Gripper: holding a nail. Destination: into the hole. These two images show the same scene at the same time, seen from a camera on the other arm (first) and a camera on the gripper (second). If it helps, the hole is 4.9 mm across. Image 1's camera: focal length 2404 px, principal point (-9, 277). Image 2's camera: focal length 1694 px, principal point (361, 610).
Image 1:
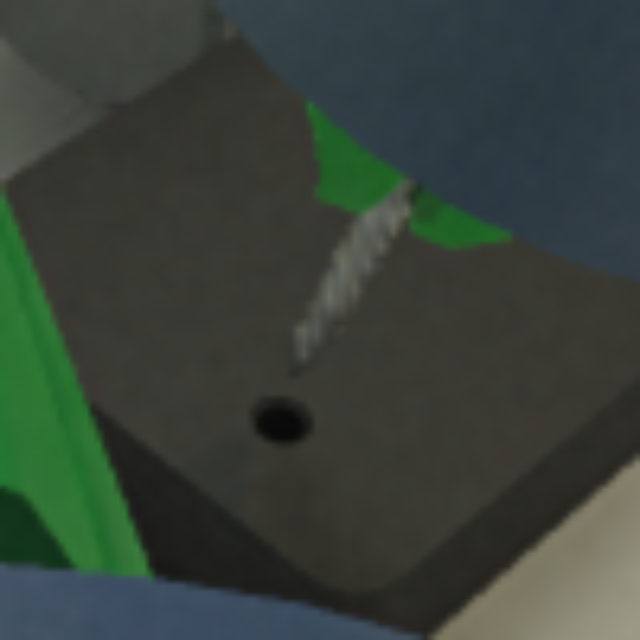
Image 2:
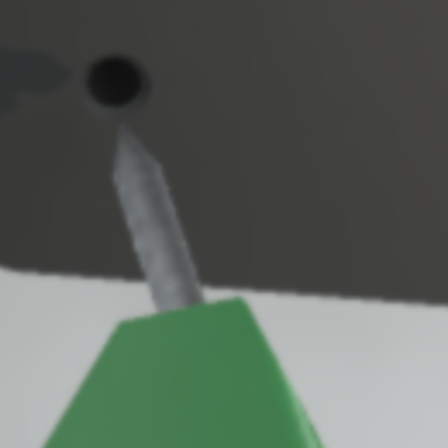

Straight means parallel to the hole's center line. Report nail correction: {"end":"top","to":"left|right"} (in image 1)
{"end":"top","to":"left"}
